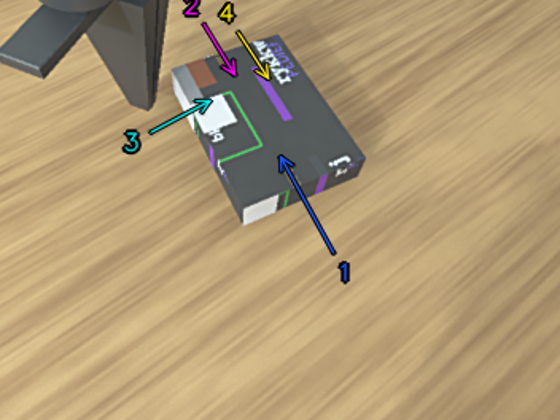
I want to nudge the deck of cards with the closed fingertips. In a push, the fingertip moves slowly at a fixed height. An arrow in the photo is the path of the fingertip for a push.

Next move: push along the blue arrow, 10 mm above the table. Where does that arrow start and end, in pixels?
From (333, 253) to (280, 157)

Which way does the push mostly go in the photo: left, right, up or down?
up

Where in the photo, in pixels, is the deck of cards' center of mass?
(262, 121)

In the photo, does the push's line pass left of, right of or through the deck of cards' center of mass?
Through it

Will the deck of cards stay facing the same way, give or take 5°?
Yes.
